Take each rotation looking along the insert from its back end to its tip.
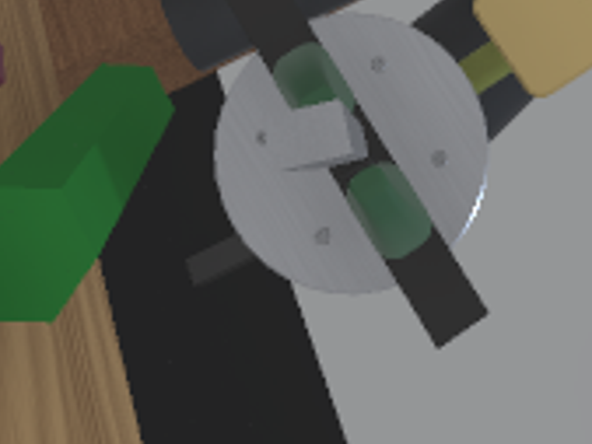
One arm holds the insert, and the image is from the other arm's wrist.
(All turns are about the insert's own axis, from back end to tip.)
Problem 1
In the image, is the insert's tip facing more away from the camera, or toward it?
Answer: toward
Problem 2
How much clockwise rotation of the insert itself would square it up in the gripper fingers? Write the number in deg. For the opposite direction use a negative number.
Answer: 19
